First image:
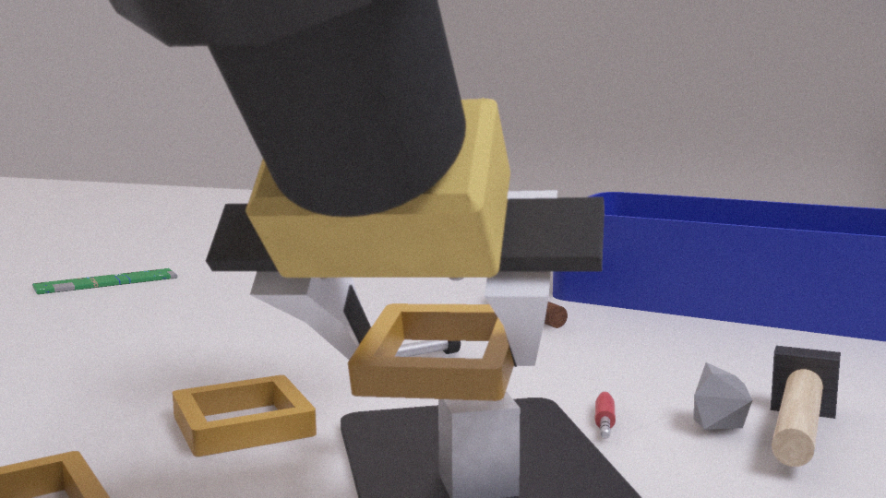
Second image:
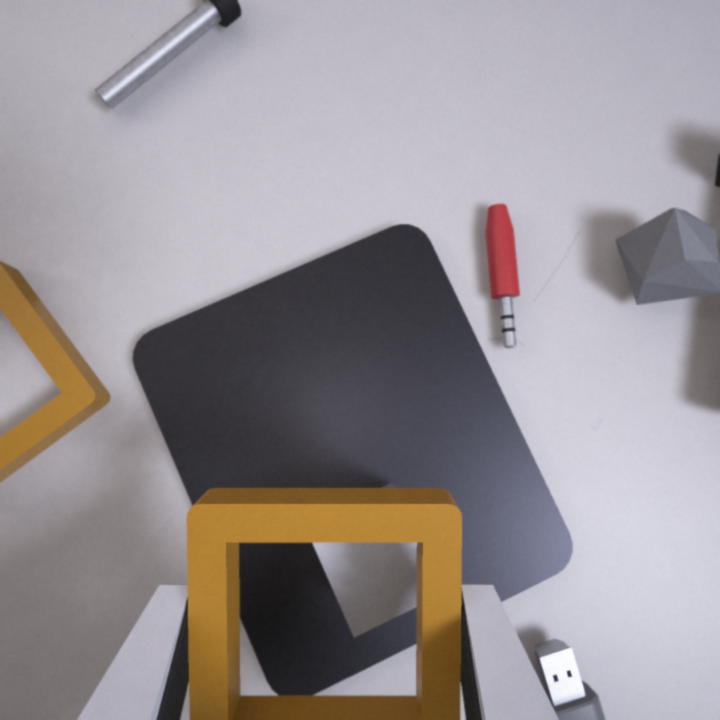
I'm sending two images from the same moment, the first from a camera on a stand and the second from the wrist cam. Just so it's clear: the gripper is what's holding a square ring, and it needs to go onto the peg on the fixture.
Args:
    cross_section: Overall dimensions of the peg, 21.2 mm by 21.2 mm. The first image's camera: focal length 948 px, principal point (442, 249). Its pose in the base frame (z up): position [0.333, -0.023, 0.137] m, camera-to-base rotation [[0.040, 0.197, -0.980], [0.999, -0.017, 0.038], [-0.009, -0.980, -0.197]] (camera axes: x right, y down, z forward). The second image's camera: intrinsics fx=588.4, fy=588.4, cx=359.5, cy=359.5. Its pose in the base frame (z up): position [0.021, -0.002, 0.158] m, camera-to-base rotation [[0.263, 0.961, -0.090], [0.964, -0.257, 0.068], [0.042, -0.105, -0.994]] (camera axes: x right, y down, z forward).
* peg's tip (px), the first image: (477, 398)
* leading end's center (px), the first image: (441, 363)
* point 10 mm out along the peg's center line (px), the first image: (477, 368)
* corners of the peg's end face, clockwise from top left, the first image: (438, 390), (501, 385), (519, 407), (451, 413)
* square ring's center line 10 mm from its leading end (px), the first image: (439, 334)
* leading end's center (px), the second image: (328, 609)
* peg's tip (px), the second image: (379, 566)
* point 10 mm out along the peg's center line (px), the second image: (383, 579)
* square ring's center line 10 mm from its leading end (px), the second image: (324, 637)
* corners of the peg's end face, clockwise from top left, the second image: (311, 540), (404, 497), (447, 591), (353, 637)
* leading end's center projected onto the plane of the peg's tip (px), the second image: (328, 590)
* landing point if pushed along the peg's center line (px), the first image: (442, 401)
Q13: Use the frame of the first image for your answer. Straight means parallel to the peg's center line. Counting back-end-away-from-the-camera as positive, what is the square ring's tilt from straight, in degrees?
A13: -8 degrees
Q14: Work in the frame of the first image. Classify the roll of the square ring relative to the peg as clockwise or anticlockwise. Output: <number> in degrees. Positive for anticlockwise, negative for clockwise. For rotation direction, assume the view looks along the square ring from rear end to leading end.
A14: -24
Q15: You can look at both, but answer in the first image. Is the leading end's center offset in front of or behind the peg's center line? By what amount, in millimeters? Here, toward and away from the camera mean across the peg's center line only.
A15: in front, 2.4 mm
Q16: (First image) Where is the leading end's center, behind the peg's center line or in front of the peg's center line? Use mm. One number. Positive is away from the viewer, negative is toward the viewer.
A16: -2.4
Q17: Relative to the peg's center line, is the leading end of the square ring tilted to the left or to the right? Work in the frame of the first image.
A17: right
